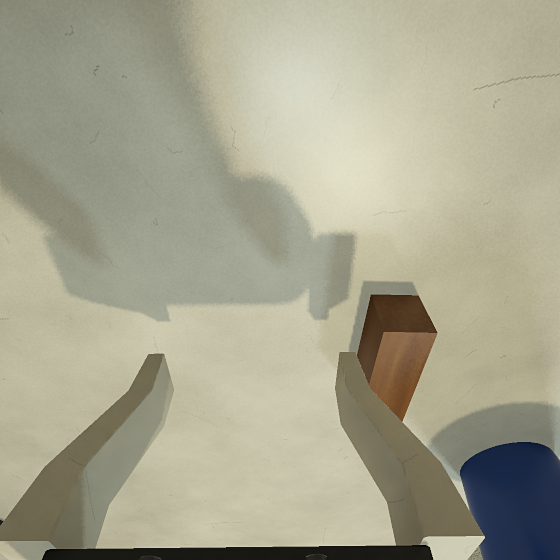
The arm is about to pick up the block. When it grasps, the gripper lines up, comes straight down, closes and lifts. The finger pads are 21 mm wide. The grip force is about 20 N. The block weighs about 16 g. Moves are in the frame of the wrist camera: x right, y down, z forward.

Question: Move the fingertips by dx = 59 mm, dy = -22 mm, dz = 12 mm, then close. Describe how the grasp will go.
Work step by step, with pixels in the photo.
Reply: Open fingertips: (324, 310) and (478, 308)
Their height above the table: 8 mm
Way in: clear.
The fingers overlap it by 15 mm from their tips.
Width at the pads: 20 mm
Once gripped, the pads press on it head-on.
Weight: about 16 g
Center of mass: (386, 363), 26 mm horizontally from the middle of where it's gripped
The pads can hold that.
Answer: It's held firmly, and lifts cleanly.

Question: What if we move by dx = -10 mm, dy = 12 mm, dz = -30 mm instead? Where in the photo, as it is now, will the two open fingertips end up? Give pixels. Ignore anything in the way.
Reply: (102, 441) and (318, 439)

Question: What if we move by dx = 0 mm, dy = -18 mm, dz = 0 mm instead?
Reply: (169, 324) and (337, 323)

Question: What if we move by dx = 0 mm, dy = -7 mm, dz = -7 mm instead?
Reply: (163, 359) and (340, 357)

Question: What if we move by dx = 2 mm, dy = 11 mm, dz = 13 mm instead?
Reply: (183, 391) and (336, 390)
